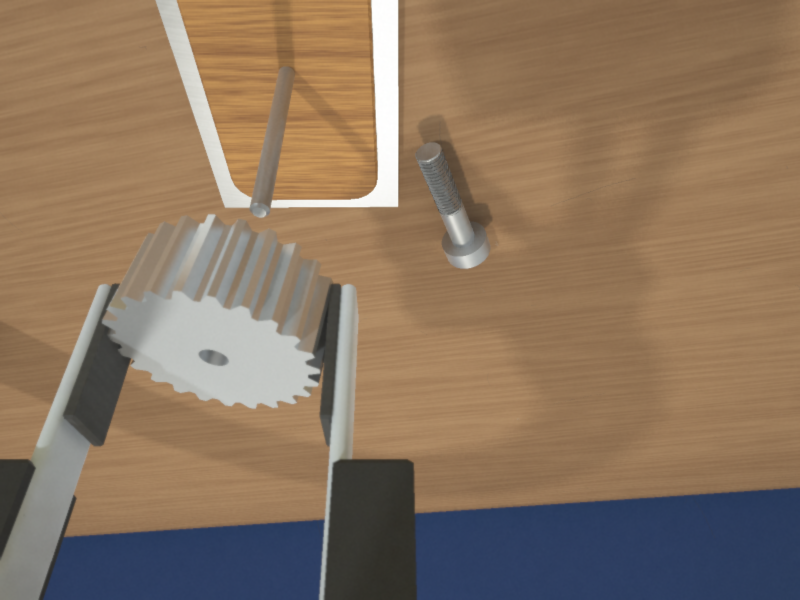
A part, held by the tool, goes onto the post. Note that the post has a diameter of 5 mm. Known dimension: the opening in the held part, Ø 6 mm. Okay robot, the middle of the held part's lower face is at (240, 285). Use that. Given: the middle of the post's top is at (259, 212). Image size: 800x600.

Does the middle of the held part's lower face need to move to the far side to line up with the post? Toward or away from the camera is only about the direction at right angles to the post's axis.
yes
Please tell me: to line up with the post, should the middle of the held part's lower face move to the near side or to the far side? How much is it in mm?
3.0 mm to the far side
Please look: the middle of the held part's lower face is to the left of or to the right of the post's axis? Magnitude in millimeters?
0.9 mm left
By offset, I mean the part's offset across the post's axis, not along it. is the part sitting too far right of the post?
no
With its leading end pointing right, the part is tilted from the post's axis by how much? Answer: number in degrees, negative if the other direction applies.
7.2
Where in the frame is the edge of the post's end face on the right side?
(266, 214)
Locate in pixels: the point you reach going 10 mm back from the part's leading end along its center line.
(226, 323)
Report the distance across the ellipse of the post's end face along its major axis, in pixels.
14
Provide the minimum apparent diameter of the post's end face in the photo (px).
9
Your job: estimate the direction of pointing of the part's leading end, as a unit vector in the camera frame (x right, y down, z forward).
[0.13, -0.79, 0.60]
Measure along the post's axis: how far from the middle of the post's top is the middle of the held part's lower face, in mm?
25.3 mm
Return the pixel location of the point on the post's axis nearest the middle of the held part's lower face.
(243, 294)
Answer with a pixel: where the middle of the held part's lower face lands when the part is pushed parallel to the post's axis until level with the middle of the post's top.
(257, 203)
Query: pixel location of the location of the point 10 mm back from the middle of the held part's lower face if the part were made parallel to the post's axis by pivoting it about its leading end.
(232, 324)
